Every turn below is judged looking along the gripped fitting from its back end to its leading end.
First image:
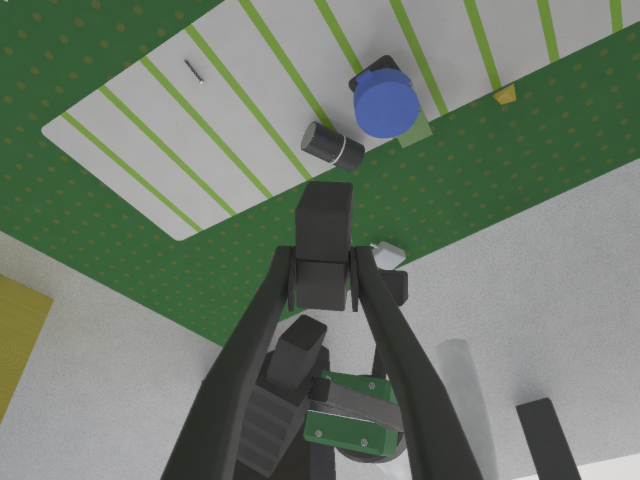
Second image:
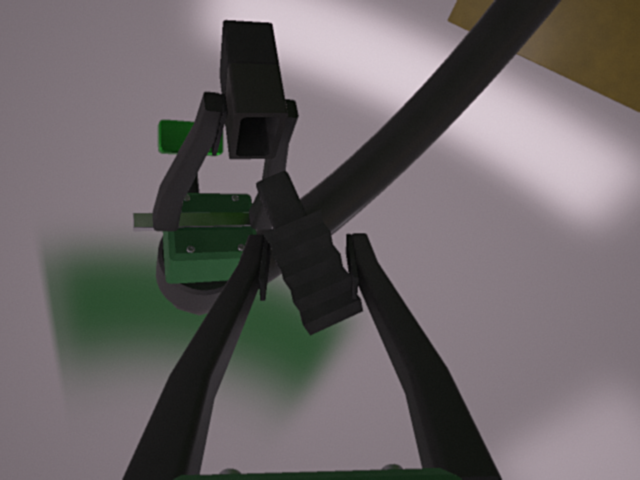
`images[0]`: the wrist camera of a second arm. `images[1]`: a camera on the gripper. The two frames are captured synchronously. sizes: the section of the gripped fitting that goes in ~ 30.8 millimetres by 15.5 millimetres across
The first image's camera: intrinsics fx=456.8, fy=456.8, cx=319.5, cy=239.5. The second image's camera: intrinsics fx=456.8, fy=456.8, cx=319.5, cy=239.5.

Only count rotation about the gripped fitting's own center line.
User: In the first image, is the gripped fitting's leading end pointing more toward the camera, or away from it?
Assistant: toward
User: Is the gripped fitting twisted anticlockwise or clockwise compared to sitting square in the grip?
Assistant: clockwise
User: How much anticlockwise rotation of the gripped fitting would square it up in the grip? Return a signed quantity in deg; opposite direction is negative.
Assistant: 2
